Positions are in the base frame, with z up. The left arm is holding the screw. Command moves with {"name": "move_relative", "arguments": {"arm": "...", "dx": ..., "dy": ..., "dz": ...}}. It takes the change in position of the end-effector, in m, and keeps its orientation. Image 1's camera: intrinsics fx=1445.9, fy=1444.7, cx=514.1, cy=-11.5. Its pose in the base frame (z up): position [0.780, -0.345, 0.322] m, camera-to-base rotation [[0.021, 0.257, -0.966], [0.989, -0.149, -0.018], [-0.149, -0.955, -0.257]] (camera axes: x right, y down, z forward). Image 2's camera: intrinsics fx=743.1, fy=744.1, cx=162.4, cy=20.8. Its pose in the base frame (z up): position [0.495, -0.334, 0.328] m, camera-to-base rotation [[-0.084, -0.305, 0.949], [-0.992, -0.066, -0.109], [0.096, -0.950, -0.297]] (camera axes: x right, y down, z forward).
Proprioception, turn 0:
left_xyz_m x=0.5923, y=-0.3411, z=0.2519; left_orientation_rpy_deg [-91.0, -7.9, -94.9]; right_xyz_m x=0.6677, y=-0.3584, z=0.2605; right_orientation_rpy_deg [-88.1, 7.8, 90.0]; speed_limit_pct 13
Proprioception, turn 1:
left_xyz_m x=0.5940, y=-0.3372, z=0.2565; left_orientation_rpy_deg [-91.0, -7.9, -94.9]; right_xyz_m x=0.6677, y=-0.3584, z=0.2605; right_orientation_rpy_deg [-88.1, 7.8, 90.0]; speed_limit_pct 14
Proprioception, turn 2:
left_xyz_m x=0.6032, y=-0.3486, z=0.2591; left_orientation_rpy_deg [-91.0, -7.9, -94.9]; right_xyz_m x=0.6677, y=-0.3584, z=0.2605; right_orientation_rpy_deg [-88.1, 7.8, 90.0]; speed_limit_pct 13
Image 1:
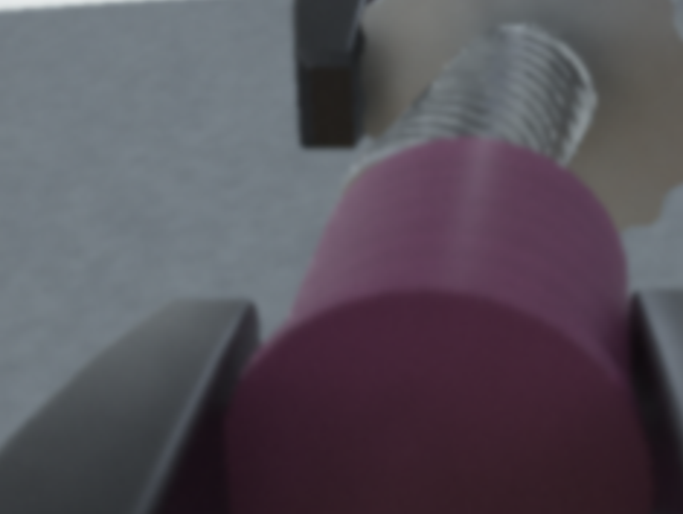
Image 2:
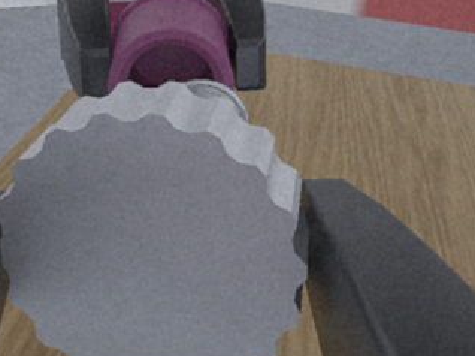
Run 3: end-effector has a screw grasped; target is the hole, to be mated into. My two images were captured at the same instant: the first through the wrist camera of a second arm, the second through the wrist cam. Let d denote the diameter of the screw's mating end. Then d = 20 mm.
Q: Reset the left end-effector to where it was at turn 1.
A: {"name": "move_relative", "arguments": {"arm": "left", "dx": -0.0092, "dy": 0.0114, "dz": -0.0026}}
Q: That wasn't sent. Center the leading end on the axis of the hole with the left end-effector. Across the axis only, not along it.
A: {"name": "move_relative", "arguments": {"arm": "left", "dx": 0.0007, "dy": 0.0074, "dz": 0.0012}}
